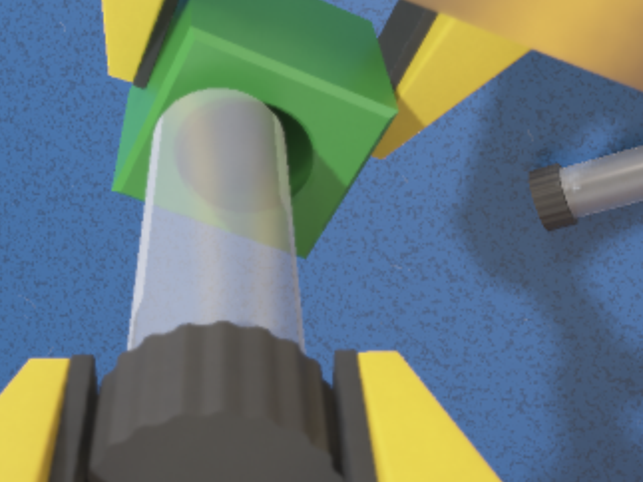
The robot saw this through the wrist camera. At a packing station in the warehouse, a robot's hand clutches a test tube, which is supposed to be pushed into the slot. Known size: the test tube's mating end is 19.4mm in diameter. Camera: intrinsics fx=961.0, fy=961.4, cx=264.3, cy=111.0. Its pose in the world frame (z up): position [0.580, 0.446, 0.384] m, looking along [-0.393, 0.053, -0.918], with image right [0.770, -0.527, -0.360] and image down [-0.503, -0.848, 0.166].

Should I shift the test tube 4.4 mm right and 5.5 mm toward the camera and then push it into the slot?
Not yet. That move goes the wrong way. Move the test tube 4.4 mm right and 5.5 mm away from the camera. Then slide it straight in.
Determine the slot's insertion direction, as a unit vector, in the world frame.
[-0.11, 0.50, -0.86]
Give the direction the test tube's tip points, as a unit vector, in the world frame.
[-0.11, 0.50, -0.86]
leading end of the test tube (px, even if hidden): (218, 142)
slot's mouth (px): (248, 162)
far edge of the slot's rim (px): (248, 215)
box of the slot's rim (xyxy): [182, 105, 313, 215]
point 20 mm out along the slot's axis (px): (251, 244)
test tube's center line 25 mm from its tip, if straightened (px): (217, 249)
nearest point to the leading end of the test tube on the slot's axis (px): (248, 172)
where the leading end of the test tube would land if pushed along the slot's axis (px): (219, 131)
